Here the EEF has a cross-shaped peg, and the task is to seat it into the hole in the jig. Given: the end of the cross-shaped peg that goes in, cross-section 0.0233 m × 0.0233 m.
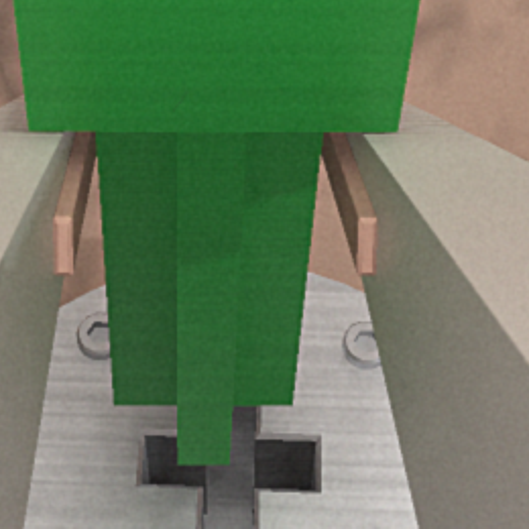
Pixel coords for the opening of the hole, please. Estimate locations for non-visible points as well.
x=229, y=460
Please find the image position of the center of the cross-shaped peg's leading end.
x=203, y=382
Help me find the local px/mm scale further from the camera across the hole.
7.0
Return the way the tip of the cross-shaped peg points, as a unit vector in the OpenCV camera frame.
[-0.01, 0.68, 0.74]
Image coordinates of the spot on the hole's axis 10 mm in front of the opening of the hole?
x=229, y=430
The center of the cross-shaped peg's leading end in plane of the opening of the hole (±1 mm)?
No
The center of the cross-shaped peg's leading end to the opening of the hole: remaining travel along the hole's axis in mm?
13.4 mm
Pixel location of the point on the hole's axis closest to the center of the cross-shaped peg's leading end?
x=229, y=419
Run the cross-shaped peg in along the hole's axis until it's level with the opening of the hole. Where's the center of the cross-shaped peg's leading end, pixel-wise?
x=204, y=425
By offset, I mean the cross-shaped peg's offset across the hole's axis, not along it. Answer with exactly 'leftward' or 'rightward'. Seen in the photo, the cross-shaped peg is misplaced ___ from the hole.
leftward
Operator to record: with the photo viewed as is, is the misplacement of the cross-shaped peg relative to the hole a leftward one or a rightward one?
Leftward
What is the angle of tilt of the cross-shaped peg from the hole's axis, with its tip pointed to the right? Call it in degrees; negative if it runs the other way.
-1
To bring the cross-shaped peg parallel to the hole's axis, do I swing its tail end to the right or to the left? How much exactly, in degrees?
1 deg left
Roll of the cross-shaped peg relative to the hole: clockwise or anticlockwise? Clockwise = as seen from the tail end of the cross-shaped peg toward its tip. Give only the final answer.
Anticlockwise
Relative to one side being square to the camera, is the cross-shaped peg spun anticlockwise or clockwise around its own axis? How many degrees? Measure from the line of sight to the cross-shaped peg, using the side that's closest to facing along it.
1 deg anticlockwise
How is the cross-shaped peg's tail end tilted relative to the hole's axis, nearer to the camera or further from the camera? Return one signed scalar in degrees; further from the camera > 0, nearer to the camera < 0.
4
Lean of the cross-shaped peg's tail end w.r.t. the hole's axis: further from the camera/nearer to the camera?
Further
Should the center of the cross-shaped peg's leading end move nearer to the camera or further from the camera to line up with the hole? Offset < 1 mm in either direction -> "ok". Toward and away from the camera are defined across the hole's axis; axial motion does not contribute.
Nearer
